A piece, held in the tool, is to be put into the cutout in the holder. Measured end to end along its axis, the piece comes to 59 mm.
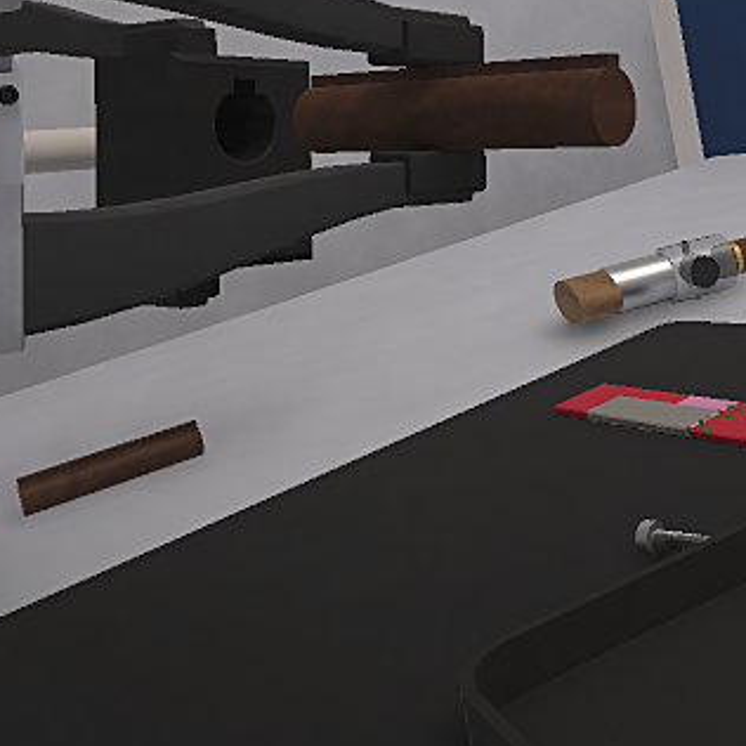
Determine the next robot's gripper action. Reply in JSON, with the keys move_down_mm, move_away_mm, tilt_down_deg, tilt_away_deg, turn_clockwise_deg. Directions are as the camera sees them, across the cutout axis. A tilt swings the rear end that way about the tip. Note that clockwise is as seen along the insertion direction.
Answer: {"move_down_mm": 0.5, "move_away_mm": -0.2, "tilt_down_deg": 0, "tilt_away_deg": 0, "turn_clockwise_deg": 0}
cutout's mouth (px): (246, 125)
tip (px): (318, 119)
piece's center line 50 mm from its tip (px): (562, 108)
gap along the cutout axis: 18.3 mm
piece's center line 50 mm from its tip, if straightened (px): (562, 108)
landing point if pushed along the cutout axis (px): (247, 123)
